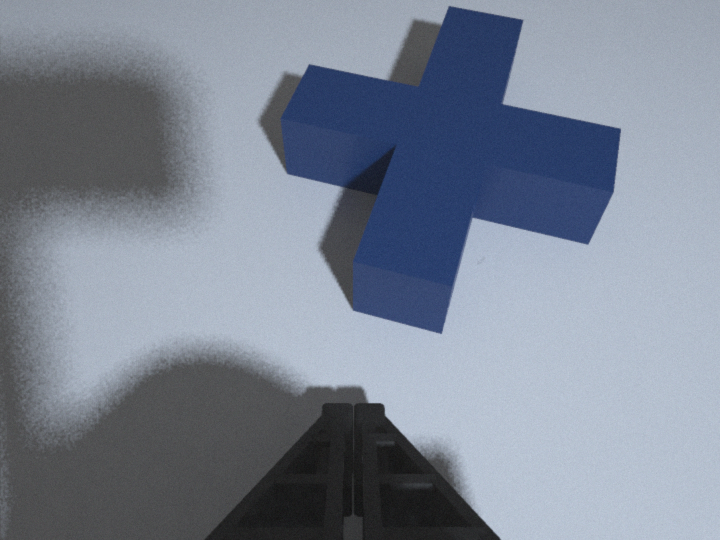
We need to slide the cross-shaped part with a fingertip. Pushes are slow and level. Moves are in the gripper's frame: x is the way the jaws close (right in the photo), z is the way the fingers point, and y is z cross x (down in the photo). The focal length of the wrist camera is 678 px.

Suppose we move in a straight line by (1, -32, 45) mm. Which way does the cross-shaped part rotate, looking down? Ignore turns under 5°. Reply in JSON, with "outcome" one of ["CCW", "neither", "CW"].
{"outcome": "CW"}
